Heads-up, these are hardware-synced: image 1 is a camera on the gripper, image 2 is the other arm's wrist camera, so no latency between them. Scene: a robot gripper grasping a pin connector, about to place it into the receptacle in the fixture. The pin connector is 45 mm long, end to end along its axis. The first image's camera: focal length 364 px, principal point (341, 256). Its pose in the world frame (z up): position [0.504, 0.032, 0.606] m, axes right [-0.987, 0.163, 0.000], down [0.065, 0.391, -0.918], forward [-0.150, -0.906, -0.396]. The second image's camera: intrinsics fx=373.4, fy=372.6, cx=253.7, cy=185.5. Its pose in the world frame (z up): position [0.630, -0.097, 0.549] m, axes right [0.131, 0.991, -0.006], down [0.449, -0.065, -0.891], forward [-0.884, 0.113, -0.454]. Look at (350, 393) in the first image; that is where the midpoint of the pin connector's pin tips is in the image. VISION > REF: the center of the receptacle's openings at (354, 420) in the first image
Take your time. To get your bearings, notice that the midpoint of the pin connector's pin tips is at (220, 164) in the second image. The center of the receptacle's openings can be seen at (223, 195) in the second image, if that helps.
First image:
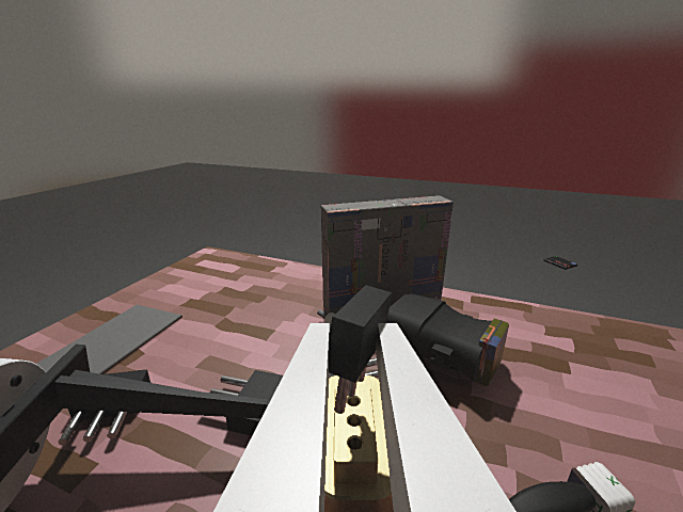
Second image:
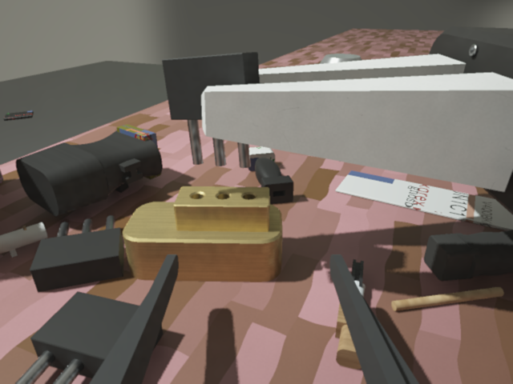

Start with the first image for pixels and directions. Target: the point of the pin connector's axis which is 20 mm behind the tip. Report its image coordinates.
(356, 355)

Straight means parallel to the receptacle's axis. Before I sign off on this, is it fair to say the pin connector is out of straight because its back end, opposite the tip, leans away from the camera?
Yes

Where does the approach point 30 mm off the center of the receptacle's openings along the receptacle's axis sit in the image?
(355, 369)

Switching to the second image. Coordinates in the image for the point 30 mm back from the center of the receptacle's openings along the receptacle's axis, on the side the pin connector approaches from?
(220, 133)

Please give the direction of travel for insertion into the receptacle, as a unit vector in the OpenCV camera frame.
[0.01, 0.89, 0.45]

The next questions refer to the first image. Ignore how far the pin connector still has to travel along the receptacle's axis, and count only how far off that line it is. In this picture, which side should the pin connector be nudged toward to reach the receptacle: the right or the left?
It should be nudged toward the right.

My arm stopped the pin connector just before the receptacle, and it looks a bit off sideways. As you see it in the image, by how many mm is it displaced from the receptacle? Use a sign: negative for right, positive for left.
+2.1 mm

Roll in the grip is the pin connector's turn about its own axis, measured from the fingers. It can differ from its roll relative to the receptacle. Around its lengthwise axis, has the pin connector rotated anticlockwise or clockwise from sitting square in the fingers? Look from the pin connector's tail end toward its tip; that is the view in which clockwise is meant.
clockwise

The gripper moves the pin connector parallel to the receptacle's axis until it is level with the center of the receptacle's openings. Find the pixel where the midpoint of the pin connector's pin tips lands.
(349, 420)

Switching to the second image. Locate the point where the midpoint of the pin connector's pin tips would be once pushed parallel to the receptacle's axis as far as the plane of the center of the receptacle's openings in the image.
(222, 197)

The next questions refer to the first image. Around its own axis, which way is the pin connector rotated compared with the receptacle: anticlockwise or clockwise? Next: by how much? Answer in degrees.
24° clockwise

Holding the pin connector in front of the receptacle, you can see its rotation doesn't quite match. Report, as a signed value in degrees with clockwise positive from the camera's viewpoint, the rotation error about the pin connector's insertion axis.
+24 degrees

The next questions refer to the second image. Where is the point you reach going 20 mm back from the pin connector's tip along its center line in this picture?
(215, 119)

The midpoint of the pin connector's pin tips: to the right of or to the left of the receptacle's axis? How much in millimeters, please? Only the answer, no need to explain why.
0.3 mm left
